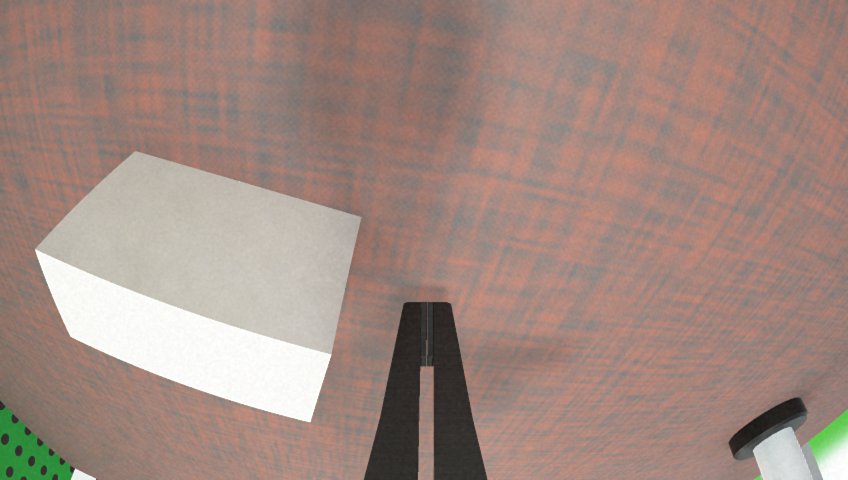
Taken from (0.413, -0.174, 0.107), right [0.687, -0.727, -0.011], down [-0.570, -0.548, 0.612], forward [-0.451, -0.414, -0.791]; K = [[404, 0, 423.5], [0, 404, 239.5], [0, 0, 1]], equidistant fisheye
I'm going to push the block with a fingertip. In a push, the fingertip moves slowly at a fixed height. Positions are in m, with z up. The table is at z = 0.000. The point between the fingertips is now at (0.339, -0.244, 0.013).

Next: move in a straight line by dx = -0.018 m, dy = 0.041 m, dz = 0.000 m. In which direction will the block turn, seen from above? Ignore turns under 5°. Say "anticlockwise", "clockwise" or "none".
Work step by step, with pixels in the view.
The push goes from (427, 306) to (296, 271).
In the view, it goes mostly left.
The center of mass is at (205, 278). Projected to the push's height, it's at (222, 249).
The push's line passes through the center of mass.
Pushing left, through the center of mass, slides it with almost no turn.
Answer: none
